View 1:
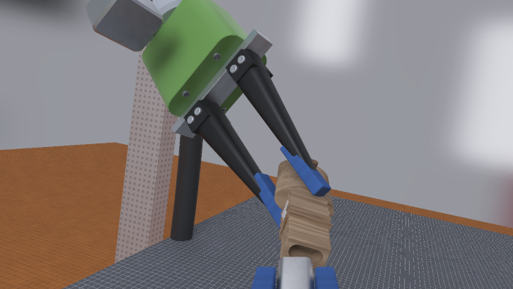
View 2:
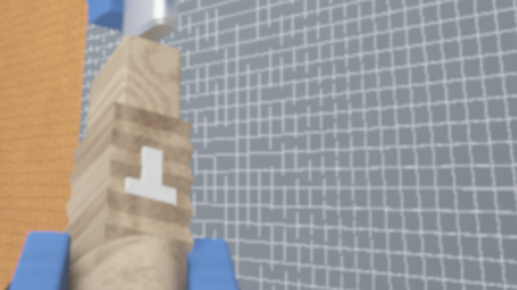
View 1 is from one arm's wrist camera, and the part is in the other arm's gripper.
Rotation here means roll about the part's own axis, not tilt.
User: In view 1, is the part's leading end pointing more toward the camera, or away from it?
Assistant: Toward

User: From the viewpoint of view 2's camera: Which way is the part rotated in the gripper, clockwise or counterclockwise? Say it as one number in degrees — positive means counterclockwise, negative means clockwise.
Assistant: -22.3

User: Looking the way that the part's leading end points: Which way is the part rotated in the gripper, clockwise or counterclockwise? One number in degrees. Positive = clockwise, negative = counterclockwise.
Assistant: +22.3
